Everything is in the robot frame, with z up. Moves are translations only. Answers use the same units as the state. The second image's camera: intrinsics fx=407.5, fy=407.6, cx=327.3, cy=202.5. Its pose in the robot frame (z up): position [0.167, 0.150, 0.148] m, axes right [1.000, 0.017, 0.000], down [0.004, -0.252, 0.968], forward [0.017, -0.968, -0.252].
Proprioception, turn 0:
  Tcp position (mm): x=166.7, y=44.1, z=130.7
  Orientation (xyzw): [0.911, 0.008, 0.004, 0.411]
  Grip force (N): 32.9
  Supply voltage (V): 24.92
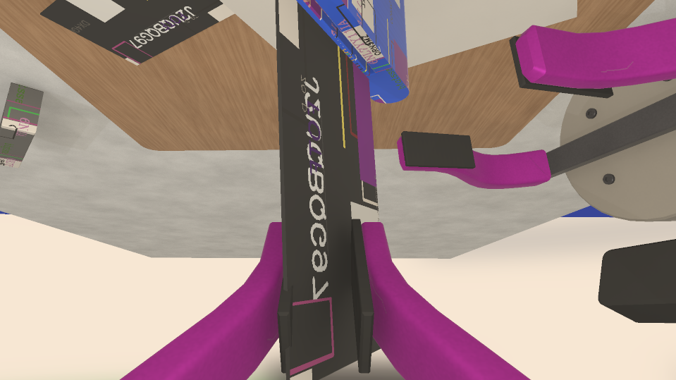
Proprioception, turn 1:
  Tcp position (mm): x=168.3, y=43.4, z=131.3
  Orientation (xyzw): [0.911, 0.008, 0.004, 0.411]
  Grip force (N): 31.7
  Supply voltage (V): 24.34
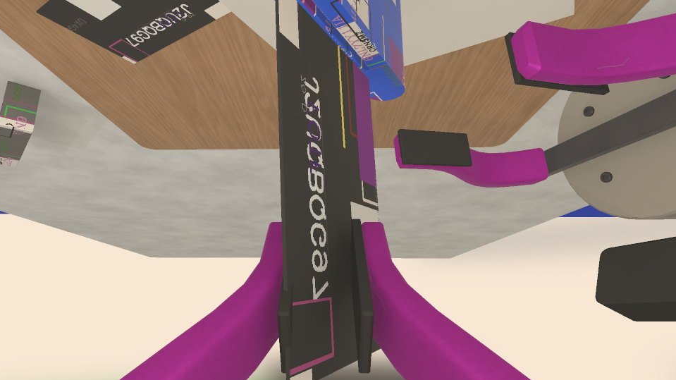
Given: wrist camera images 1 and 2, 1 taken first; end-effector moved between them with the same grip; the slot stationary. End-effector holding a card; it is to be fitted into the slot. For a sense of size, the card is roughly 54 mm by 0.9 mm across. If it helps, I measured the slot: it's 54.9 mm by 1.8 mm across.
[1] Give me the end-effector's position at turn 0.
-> x=166.7, y=44.1, z=130.7
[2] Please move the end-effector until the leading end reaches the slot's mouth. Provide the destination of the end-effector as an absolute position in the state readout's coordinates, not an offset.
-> x=166.6, y=46.6, z=128.1
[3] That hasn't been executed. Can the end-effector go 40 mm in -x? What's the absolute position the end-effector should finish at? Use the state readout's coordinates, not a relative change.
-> x=128.3, y=43.4, z=131.3
